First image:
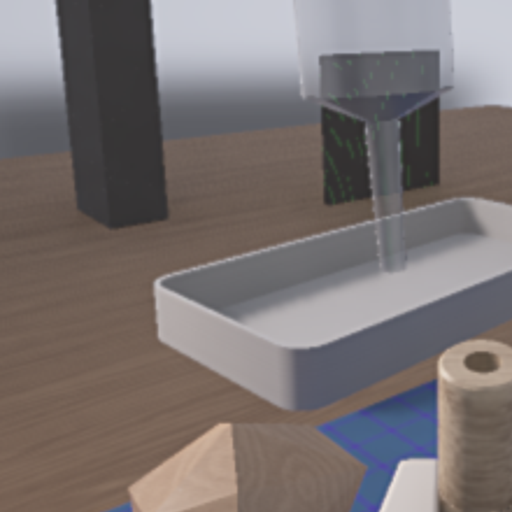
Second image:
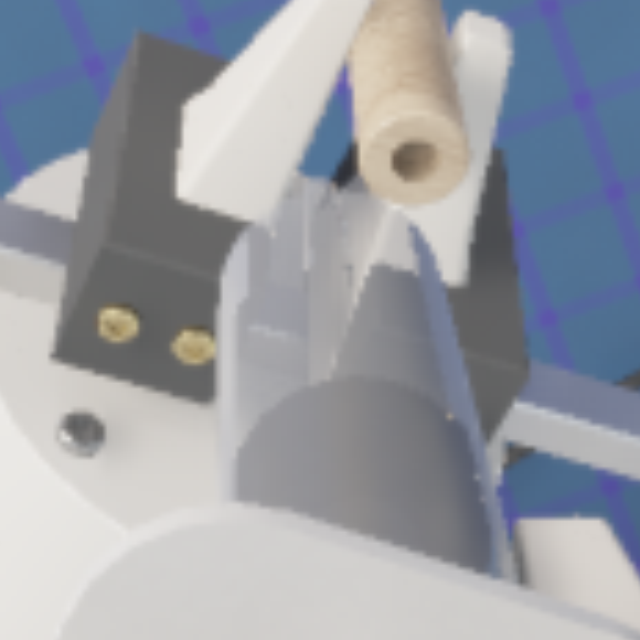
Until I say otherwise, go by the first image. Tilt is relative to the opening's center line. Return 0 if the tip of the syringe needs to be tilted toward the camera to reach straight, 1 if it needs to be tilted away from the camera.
1

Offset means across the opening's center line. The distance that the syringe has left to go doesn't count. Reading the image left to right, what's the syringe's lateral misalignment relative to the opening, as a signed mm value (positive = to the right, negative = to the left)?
-10.1 mm

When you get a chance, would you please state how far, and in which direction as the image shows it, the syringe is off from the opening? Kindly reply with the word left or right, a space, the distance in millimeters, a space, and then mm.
left 10.1 mm

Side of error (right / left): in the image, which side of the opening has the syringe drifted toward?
Left

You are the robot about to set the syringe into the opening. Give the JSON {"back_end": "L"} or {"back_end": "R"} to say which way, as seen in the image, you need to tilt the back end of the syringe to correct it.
{"back_end": "R"}

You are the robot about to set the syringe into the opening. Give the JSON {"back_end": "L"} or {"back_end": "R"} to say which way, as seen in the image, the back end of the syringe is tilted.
{"back_end": "L"}

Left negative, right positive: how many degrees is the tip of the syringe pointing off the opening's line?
4°

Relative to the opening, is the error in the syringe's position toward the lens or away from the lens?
Away from the lens

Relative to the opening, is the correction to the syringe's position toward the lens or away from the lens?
Toward the lens
